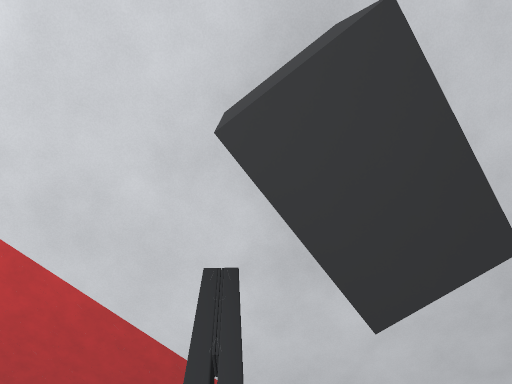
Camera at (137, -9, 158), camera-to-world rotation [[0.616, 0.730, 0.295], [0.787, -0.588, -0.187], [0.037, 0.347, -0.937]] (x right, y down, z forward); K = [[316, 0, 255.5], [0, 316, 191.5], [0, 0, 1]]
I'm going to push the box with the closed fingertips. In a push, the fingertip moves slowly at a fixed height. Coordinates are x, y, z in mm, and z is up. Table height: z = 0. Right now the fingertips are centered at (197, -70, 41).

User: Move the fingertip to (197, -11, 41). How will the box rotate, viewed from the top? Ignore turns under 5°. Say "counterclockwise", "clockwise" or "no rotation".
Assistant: no rotation
